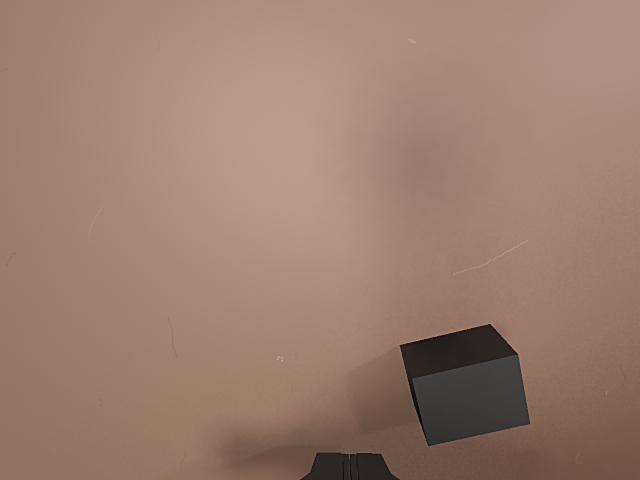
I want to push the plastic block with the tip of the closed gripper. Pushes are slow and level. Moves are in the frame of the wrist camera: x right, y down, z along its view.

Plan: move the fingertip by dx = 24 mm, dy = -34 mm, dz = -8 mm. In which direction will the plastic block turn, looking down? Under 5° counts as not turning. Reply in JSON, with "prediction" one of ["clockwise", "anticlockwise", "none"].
{"prediction": "clockwise"}

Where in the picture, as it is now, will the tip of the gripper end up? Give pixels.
(426, 371)
